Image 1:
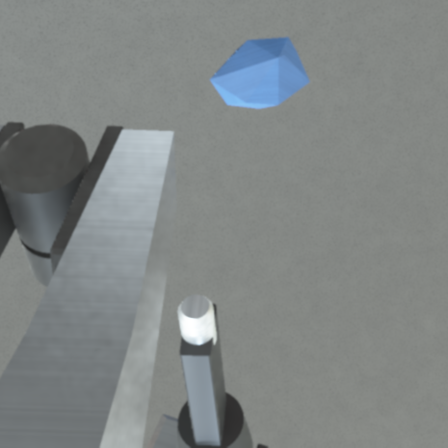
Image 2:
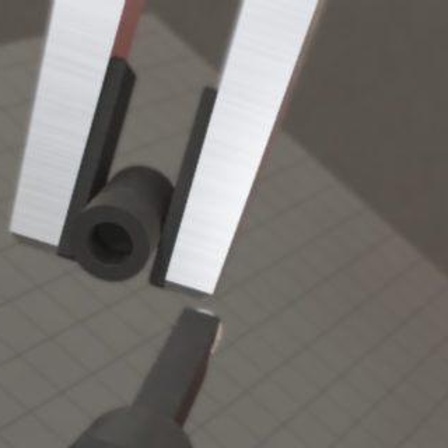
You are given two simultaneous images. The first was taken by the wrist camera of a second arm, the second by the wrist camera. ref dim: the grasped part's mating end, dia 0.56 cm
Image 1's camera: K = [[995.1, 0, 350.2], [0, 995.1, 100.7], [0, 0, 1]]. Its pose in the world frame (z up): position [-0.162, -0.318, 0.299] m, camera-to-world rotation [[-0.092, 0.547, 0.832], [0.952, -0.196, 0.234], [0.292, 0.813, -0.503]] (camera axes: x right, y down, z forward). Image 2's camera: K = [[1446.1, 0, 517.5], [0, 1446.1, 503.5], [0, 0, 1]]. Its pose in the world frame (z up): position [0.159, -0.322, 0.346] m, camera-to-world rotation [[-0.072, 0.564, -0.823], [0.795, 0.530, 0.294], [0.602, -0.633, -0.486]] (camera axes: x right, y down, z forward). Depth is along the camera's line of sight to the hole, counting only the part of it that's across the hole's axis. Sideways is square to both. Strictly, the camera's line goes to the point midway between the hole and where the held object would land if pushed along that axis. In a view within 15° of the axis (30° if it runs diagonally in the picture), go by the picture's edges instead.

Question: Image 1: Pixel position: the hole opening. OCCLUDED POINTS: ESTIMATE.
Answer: (70, 256)

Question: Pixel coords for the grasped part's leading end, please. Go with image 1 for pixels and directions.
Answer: (195, 306)

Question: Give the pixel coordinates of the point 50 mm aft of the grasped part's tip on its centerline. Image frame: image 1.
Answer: (213, 439)

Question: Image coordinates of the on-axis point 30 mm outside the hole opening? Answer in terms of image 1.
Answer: (100, 356)

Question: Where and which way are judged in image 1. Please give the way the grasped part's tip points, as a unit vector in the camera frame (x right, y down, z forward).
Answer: [0.05, -0.67, -0.74]

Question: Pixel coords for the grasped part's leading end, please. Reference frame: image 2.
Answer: (202, 325)

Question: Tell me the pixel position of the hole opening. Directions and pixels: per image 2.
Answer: (109, 244)

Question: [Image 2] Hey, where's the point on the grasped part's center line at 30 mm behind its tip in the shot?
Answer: (159, 415)

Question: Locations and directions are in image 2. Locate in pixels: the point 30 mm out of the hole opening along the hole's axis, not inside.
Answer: (54, 316)

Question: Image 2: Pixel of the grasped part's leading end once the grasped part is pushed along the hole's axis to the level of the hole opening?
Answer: (221, 288)

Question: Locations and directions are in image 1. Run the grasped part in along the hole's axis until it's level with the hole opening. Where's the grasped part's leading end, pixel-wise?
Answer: (187, 251)

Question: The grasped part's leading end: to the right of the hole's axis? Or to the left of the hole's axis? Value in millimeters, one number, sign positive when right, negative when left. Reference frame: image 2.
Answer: 16.3

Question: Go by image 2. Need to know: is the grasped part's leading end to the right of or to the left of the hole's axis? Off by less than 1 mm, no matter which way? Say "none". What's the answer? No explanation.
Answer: right
